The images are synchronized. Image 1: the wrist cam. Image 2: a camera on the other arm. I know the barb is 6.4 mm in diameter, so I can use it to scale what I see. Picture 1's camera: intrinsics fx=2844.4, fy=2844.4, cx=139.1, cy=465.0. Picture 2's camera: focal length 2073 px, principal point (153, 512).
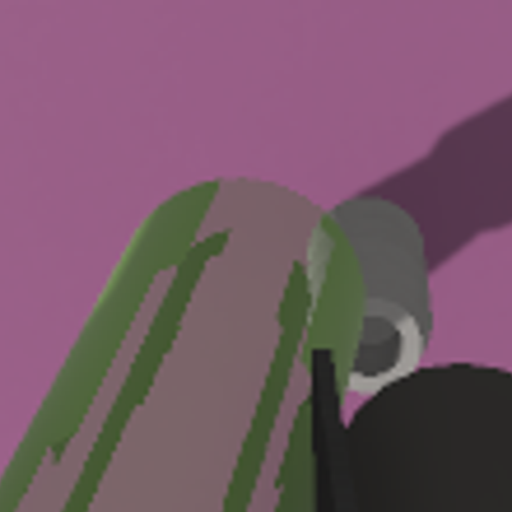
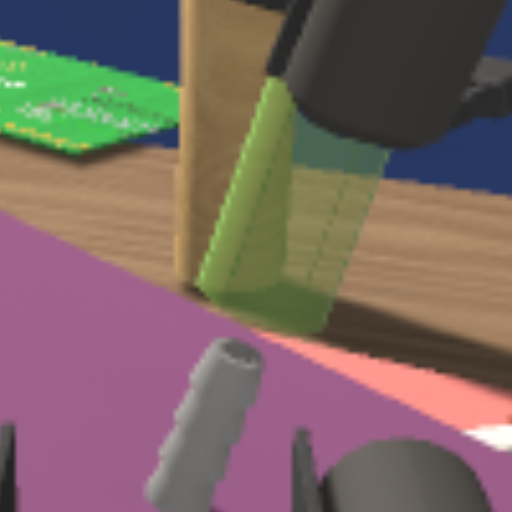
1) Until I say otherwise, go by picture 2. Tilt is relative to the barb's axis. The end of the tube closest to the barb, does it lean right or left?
It leans right.
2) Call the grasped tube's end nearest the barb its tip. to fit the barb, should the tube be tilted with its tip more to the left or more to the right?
left
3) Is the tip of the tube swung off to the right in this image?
Yes.
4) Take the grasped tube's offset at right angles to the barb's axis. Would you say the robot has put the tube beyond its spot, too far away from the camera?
Yes
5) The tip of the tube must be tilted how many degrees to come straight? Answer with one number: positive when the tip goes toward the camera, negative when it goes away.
-5°
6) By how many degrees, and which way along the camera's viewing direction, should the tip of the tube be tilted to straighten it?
5° away from the camera
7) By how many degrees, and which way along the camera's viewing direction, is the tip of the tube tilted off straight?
5° toward the camera
